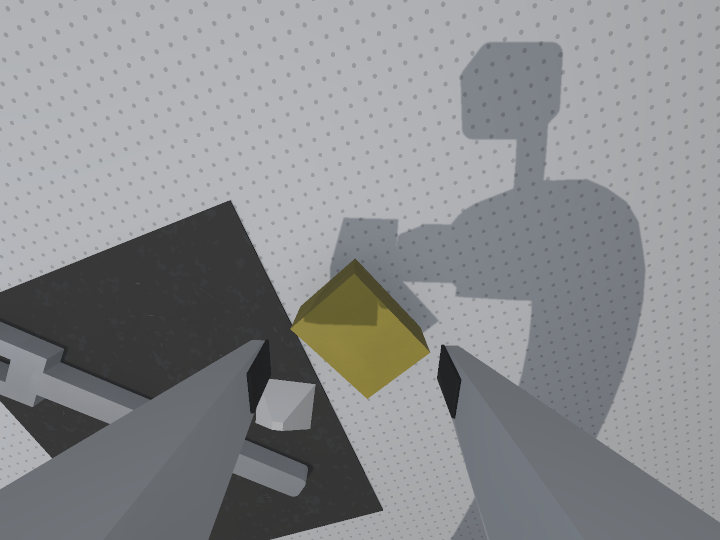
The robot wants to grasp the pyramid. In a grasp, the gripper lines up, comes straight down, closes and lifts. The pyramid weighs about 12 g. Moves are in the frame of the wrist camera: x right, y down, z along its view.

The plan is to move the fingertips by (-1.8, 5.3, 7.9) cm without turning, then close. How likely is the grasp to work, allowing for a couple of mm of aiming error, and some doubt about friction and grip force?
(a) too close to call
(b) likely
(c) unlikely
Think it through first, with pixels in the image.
Open fingertips: (278, 399) and (382, 402)
Their height above the table: 0.8 cm
Way in: a finger hits the pyramid at (274, 420).
Answer: c
